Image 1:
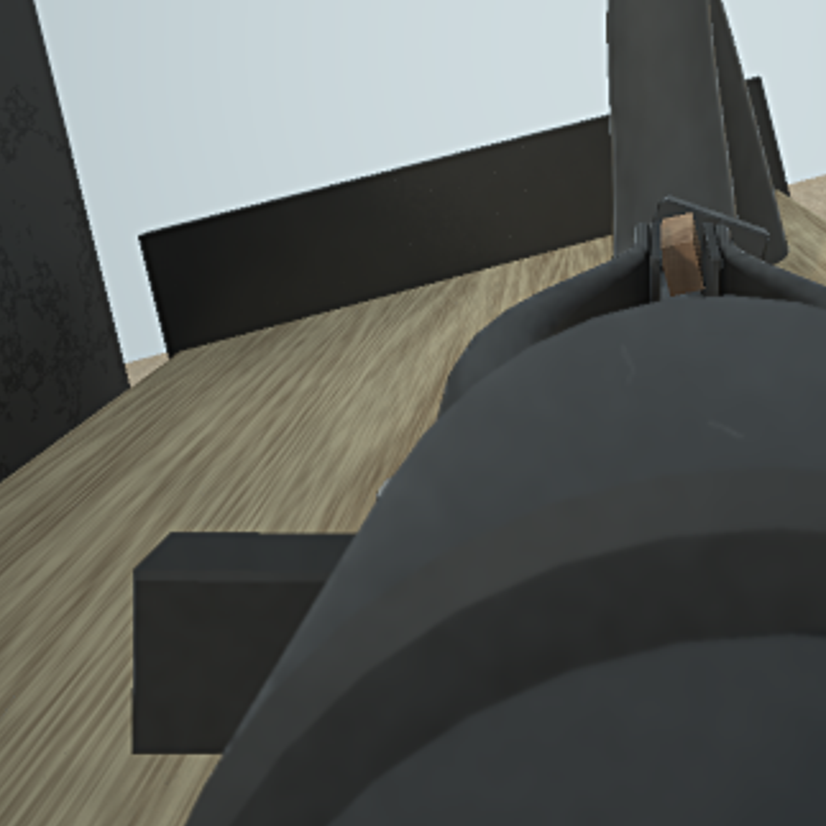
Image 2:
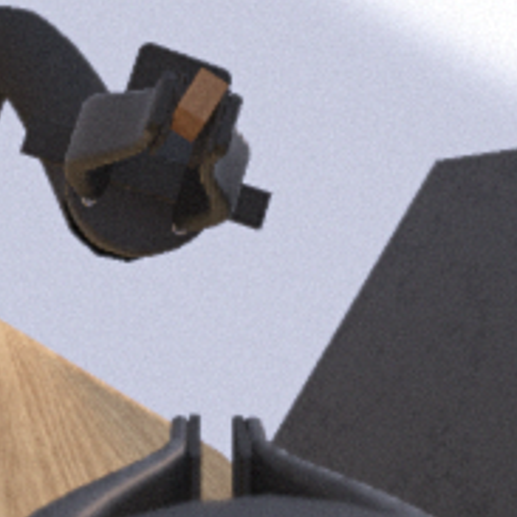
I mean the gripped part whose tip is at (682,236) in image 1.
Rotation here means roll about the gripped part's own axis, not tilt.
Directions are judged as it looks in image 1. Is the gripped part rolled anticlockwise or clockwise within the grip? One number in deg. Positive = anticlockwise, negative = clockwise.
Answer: +15
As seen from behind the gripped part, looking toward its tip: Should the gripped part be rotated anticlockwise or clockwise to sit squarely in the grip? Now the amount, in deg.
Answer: clockwise, 15°
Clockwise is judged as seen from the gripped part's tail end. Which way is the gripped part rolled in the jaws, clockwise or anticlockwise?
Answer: anticlockwise
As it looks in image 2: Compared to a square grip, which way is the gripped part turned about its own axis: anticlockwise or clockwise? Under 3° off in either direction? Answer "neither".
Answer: clockwise
